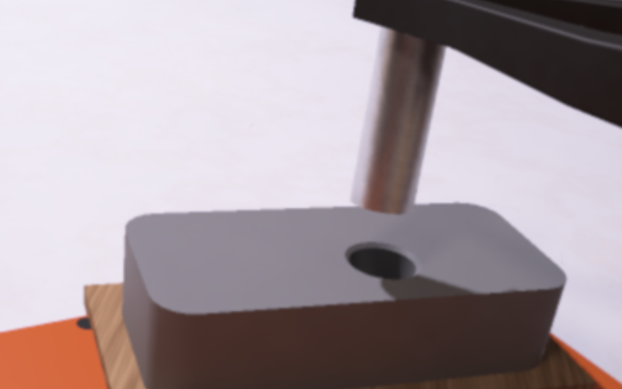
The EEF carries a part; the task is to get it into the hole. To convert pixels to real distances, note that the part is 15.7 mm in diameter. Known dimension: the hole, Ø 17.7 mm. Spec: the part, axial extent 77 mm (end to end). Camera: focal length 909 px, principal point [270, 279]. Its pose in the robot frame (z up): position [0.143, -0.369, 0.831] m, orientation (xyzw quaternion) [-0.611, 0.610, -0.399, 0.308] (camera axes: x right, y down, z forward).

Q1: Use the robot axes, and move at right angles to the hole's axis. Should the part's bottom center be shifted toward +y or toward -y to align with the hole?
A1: -y
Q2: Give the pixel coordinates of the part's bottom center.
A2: [381, 204]
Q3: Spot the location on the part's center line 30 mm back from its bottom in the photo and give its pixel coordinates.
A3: [405, 80]
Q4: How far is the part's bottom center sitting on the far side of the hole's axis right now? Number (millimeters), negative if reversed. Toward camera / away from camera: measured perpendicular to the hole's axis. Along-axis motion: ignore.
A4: -7
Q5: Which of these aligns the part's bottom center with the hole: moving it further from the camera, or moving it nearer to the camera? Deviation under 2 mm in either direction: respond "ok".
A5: further
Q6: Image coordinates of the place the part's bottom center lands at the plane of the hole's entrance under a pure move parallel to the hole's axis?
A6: [368, 269]
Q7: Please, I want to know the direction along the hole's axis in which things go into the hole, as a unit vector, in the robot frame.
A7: [0.00, 0.00, -1.00]
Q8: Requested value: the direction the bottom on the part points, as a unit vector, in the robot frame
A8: [-0.15, 0.04, -0.99]
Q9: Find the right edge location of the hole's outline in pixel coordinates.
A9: [417, 266]
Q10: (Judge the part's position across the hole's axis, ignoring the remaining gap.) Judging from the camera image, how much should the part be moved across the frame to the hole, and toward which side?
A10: 3 mm toward the right
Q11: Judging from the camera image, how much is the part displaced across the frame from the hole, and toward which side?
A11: 3 mm toward the left
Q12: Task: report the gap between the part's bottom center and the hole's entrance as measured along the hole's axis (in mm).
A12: 18 mm
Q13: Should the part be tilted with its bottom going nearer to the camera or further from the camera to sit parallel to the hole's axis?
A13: further
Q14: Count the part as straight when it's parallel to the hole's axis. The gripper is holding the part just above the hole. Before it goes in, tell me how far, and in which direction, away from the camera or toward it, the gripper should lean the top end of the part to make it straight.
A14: 9 degrees, toward the camera
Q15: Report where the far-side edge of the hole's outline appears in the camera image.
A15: [385, 245]
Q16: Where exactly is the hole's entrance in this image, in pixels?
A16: [383, 260]
